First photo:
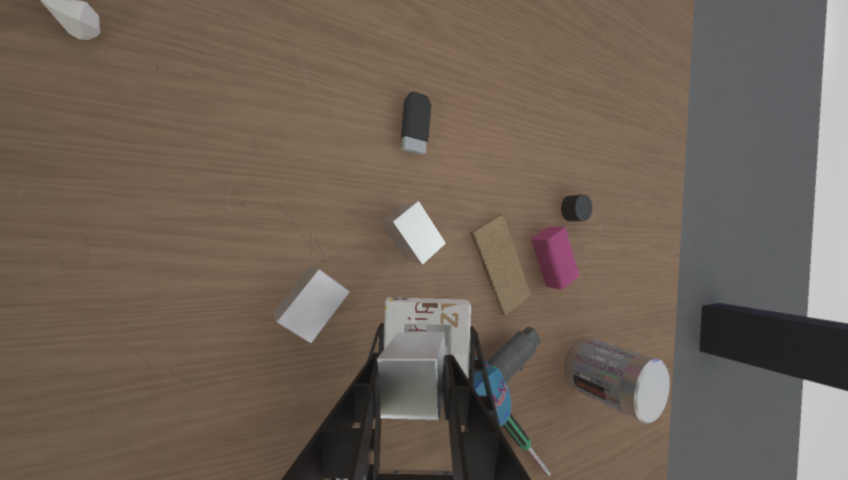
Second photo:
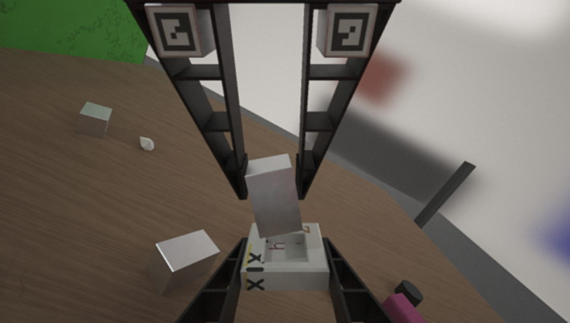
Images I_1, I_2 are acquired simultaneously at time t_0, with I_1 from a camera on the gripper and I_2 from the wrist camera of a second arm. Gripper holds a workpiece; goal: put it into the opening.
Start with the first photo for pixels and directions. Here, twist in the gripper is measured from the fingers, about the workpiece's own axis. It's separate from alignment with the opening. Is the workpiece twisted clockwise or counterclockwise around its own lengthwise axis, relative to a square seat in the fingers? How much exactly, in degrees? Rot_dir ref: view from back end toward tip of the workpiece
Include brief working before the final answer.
Across its tip, its midline runs from (399, 355) to (444, 355)
Square in the fingers, that would run from (399, 353) to (444, 357)
So it's rolled about 5° counterclockwise
Answer: Counterclockwise, 5°
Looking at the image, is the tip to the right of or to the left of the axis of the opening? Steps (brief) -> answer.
Tip at (422, 355), opening at (426, 348)
Gap along the axis ≈ 17.4 mm
Pushed straight in, it lands at (421, 345)
Its miss has a component of 4.7 px left
Scale that way ≈ 1.63 px/mm
Offset = 4.7 / 1.63 = 2.9 mm
Answer: Left
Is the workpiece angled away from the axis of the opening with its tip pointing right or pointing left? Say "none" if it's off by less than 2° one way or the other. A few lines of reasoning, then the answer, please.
Tip at (422, 355)
30 mm back along its center line: (412, 378)
If it were straight, that would be at (422, 378)
The difference has a component of 10.3 px left
At about 2.11 px/mm, that's 10.3 / 2.11 = 4.9 mm
Its back end leans asin(4.9 / 30) = 9° that way, so its tip points right
Answer: Right
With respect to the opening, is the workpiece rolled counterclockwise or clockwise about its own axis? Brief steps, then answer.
Across its tip, its midline runs from (399, 355) to (444, 355)
Matched to the opening, that would run from (399, 353) to (444, 357)
So it's rolled about 5° counterclockwise
Answer: Counterclockwise
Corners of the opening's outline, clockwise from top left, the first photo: (404, 324), (450, 325), (448, 371), (402, 370)
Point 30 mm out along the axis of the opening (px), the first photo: (428, 367)
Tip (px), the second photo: (280, 222)
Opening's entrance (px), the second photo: (284, 245)
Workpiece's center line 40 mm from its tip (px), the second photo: (268, 166)
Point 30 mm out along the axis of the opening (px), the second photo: (284, 206)
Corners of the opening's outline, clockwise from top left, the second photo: (265, 232), (304, 232), (307, 261), (261, 261)
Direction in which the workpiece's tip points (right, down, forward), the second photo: [0.16, 0.93, 0.33]
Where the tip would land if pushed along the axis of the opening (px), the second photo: (280, 244)
